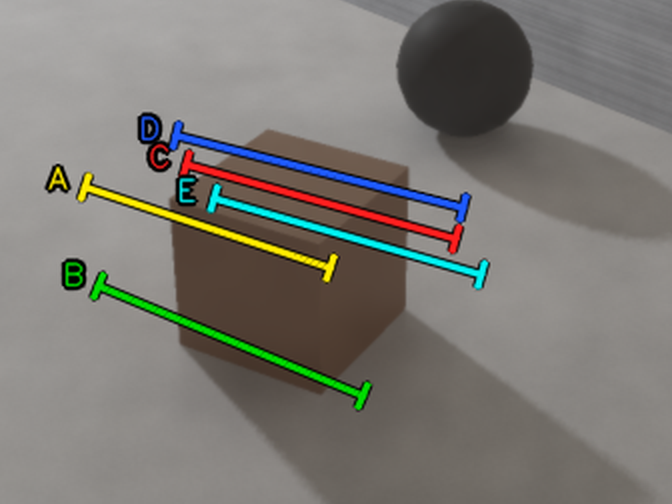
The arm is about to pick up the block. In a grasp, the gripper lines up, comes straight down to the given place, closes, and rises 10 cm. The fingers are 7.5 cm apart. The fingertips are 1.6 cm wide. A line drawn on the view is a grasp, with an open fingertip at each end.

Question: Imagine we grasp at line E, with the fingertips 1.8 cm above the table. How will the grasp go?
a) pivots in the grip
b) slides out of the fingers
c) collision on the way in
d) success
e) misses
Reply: d
